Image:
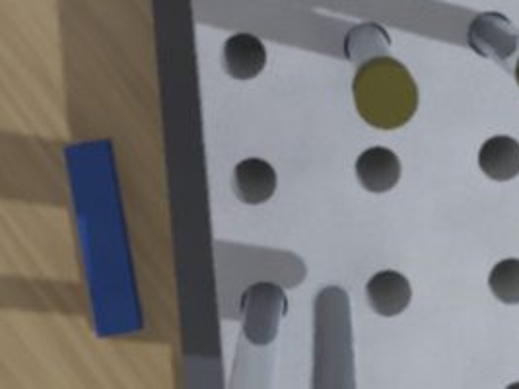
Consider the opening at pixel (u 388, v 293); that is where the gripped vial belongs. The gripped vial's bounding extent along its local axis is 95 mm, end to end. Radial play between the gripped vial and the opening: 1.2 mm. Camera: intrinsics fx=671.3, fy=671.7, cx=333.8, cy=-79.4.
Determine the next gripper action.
Shift the gripped vial 0.0149 m right and 0.0062 m away from the camera. Then guide it straight in.

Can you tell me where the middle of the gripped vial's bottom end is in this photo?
(332, 299)

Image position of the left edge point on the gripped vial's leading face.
(314, 301)

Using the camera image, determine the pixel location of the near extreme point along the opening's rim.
(385, 270)

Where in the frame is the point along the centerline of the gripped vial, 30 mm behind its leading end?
(334, 379)

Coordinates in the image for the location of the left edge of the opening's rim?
(364, 296)

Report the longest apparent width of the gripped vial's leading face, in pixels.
37 px

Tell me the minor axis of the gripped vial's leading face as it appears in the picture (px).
36 px

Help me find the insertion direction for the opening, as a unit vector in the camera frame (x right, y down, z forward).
[-0.02, -0.01, 1.00]

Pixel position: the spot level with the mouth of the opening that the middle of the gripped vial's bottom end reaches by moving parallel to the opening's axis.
(332, 277)
